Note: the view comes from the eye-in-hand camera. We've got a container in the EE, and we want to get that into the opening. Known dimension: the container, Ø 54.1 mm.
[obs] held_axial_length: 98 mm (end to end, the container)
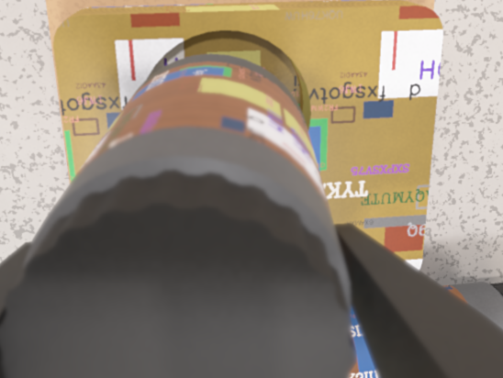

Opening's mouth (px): (226,117)
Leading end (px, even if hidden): (214,145)
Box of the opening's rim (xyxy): [138, 30, 310, 196]
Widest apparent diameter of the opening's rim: 172 px
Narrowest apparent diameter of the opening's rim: 165 px
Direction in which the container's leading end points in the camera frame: [-0.01, -0.36, 0.93]
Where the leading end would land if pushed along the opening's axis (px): (210,123)
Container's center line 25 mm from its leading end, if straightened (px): (220,177)

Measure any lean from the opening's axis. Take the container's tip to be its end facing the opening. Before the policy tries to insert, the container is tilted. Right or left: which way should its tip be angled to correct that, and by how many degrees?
Left, 6.2 degrees

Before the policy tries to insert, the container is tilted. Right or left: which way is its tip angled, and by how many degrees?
Right, 6.2 degrees

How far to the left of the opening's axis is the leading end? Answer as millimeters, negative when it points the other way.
+5.2

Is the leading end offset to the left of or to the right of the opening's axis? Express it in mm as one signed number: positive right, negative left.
-5.2

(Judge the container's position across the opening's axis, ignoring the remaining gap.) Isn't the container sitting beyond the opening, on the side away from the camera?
Yes

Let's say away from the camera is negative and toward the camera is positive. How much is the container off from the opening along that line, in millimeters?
-0.9 mm
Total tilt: 6.2°
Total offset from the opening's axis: 5.2 mm
